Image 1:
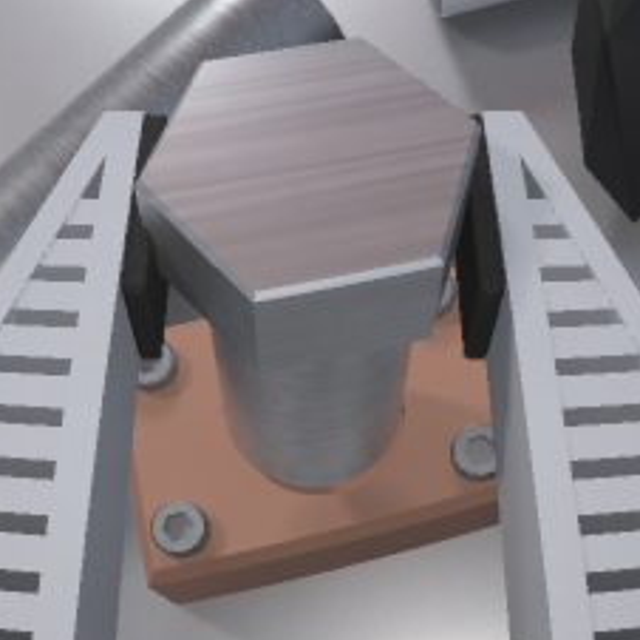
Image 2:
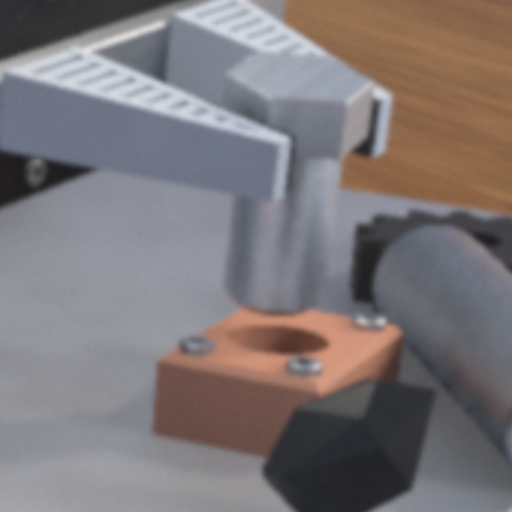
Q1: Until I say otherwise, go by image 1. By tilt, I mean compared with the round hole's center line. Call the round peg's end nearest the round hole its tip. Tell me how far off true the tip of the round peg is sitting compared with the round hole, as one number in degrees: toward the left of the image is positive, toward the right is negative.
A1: 9°
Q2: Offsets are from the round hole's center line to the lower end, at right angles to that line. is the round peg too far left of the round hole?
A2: yes
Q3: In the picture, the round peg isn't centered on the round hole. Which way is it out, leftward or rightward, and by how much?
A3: Leftward, 1 mm
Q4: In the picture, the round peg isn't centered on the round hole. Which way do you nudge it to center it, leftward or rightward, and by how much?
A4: Rightward, 1 mm
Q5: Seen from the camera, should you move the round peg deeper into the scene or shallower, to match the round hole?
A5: Deeper
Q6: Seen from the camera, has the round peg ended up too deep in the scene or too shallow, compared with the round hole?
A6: Too shallow
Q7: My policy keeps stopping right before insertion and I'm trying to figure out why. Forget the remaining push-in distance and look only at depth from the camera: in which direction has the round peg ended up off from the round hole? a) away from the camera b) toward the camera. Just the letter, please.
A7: b
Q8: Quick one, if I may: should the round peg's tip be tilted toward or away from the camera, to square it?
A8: Away
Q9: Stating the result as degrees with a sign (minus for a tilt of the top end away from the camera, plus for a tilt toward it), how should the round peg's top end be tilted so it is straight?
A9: +5°
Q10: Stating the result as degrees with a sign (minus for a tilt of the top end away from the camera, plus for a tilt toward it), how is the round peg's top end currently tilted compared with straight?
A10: -5°
